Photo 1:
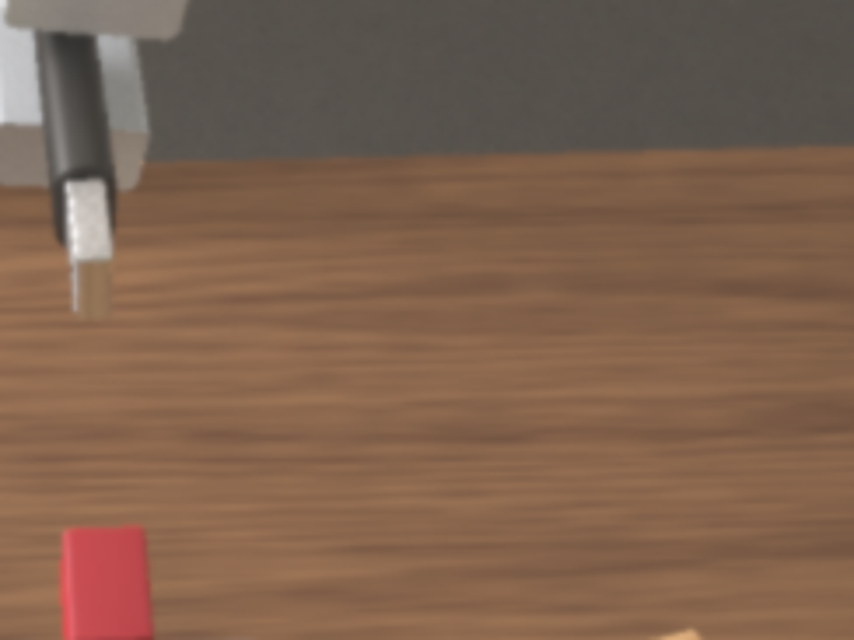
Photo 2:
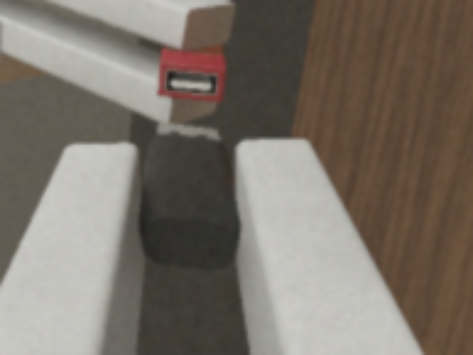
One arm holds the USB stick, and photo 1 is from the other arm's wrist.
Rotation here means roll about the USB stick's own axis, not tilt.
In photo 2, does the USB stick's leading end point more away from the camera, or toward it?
Away
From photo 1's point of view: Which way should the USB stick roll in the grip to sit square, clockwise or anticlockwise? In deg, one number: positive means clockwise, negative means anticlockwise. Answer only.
9
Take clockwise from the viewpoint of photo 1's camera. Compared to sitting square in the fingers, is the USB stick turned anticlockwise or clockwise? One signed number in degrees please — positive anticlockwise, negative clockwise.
9
